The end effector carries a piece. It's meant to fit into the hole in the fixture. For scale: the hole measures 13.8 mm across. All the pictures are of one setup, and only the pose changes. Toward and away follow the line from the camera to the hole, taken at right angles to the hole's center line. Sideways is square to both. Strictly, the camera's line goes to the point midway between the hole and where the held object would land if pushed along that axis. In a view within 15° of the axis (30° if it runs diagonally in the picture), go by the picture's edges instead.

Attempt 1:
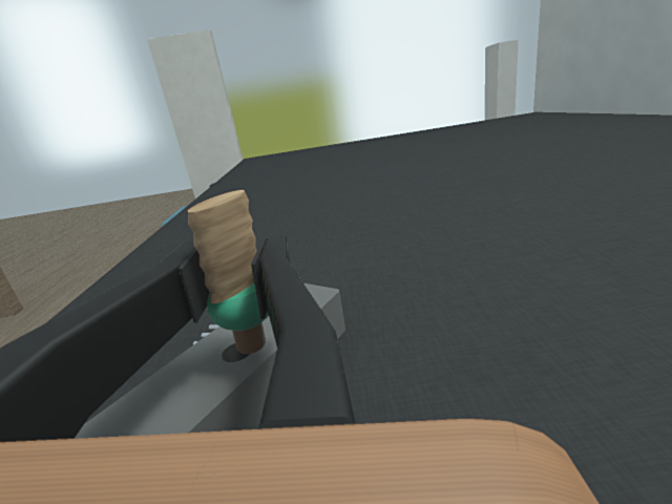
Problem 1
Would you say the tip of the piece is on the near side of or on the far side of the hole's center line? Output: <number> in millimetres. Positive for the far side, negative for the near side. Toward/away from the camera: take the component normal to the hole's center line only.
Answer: -7

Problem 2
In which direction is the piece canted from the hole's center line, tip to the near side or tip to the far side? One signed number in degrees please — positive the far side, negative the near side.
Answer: 5

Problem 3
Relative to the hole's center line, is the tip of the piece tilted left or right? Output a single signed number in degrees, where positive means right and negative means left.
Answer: -2

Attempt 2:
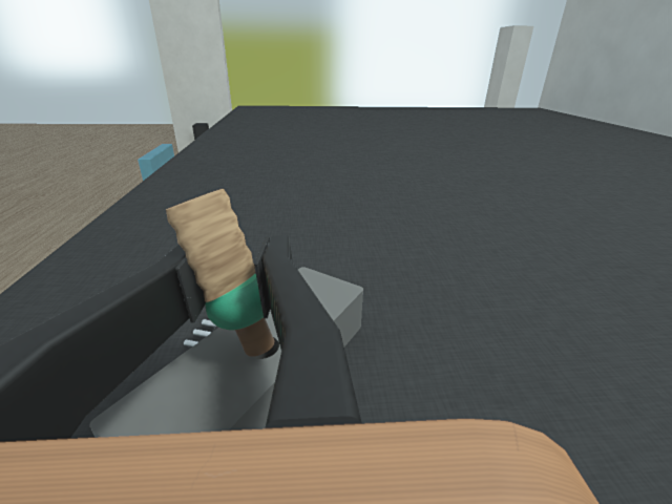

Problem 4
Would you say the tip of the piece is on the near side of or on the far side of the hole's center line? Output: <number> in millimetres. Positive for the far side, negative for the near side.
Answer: -4

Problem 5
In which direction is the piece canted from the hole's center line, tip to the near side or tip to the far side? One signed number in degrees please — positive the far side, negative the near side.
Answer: -15

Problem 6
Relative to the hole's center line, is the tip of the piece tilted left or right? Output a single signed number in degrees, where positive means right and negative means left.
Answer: 15

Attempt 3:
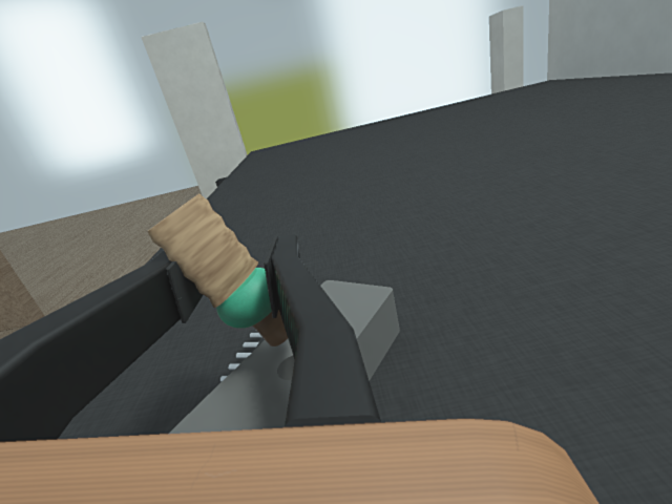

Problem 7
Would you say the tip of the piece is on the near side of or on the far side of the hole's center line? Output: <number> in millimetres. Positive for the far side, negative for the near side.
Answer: 10

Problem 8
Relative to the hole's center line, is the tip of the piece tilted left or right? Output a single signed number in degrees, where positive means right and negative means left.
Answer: 19

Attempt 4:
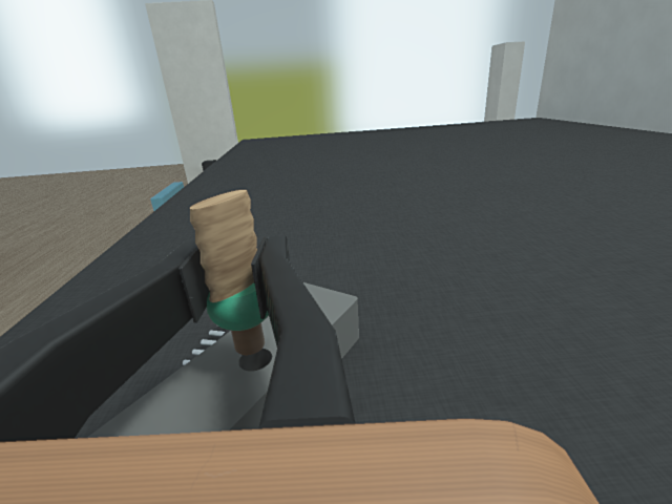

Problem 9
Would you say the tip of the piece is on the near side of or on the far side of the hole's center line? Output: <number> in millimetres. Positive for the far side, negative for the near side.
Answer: 1

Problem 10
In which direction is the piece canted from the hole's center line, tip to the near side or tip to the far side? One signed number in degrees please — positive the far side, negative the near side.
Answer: 0

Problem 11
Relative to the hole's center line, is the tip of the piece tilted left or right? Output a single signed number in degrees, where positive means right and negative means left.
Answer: 0

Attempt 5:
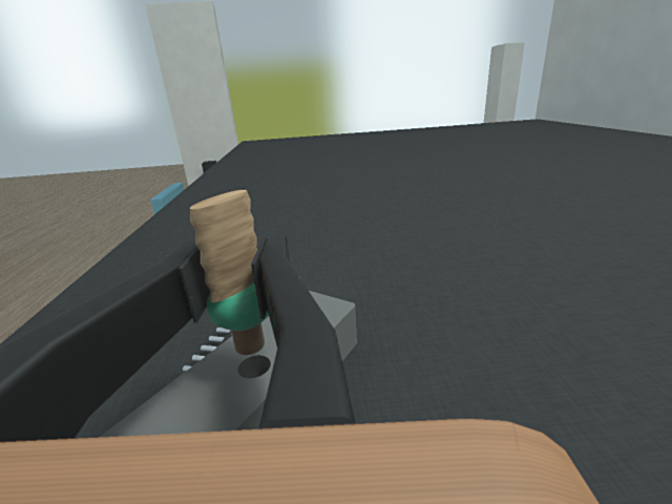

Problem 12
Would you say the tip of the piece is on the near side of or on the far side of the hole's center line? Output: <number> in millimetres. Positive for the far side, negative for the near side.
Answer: 0

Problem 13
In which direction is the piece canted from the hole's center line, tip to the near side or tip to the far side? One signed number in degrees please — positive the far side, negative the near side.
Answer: 0

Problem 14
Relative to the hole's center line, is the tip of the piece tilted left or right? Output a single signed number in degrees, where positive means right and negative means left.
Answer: 0

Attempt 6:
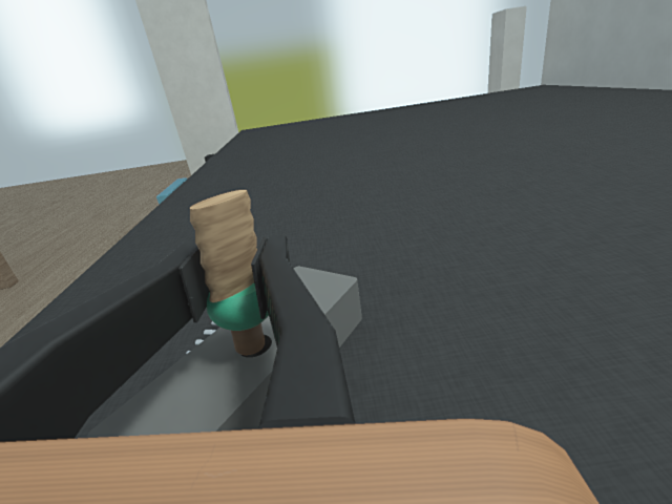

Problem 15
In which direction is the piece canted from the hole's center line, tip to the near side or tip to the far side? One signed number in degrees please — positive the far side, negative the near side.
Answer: -1

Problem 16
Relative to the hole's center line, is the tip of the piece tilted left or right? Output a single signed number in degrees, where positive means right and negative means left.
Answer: -4

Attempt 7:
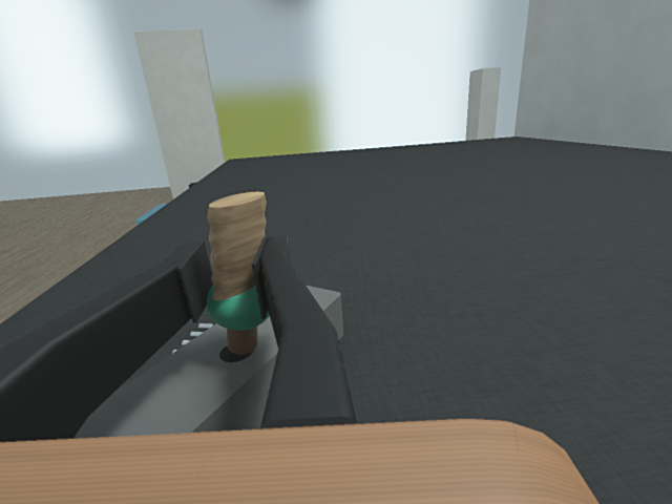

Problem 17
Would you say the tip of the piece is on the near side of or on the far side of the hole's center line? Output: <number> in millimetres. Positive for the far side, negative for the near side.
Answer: 1

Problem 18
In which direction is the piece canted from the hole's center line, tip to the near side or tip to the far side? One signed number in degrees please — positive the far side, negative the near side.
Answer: 7

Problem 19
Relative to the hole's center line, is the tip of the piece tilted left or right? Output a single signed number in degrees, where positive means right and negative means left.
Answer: -7
